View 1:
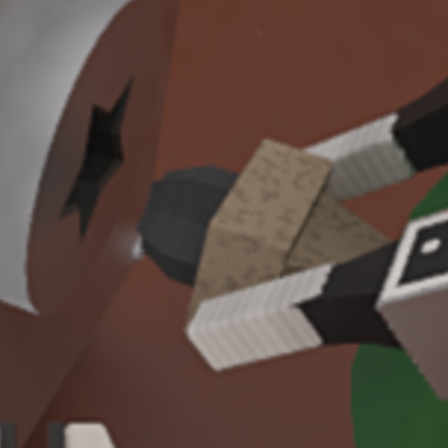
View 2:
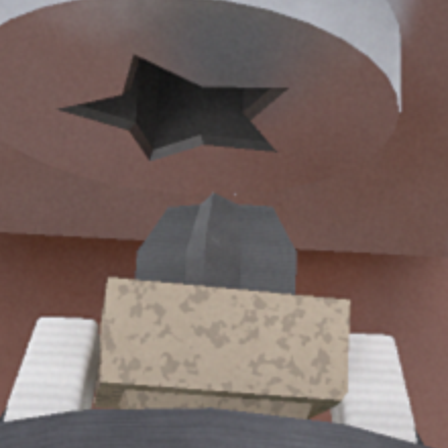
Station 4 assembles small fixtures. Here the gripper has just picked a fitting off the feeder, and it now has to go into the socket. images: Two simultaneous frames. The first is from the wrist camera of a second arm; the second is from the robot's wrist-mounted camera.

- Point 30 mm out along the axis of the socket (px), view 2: (166, 346)
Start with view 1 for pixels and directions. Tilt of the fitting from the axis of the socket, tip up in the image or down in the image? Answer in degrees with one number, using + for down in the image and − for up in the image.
0
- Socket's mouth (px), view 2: (181, 116)
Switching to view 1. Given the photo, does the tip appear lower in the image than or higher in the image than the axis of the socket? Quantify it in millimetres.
Lower, 4.6 mm
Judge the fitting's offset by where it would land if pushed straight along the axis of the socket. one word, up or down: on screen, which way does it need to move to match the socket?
up
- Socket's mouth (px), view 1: (98, 162)
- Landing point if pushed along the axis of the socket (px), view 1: (107, 193)
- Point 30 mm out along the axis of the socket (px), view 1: (268, 219)
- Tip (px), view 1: (150, 208)
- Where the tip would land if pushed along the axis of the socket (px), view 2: (225, 155)
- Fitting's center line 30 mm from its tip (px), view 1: (313, 264)
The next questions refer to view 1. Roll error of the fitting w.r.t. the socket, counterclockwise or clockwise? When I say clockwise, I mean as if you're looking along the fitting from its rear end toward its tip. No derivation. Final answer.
Clockwise
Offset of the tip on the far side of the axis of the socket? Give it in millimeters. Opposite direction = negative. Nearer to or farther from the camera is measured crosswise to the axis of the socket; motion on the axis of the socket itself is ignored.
12.2
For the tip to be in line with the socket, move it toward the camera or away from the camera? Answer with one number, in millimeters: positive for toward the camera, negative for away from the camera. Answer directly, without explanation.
12.2
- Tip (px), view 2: (222, 212)
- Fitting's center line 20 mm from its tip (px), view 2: (214, 354)
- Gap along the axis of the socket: 8.5 mm
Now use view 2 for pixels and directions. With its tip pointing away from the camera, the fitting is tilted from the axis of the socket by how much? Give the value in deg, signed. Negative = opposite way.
0
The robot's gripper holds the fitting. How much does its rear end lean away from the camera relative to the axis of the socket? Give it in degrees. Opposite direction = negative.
0
